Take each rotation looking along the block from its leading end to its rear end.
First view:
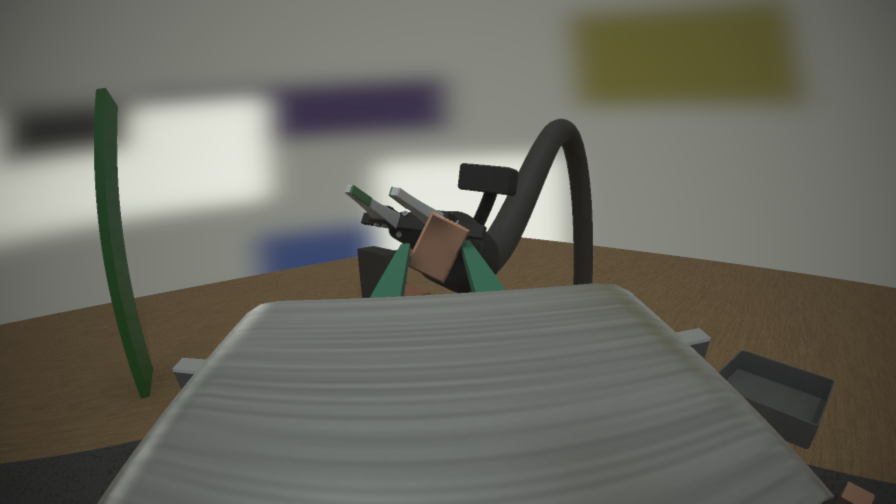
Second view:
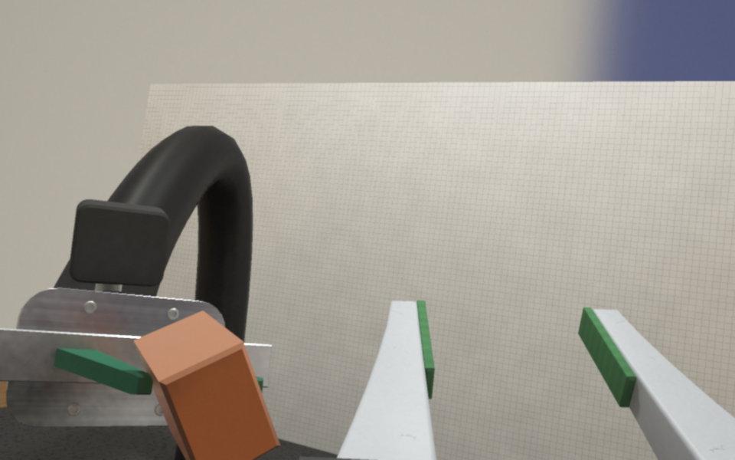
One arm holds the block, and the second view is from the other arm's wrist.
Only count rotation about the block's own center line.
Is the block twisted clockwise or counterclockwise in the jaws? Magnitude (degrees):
counterclockwise, 29°
